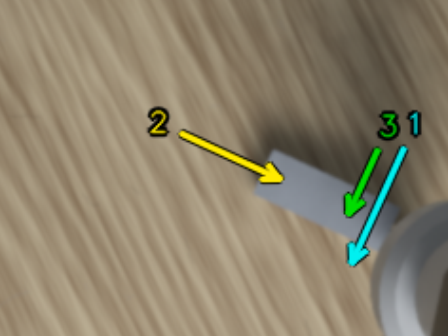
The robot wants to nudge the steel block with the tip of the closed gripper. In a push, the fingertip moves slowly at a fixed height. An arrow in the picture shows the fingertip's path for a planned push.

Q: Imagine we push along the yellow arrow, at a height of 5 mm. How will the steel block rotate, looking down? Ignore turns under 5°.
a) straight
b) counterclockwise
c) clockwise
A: a
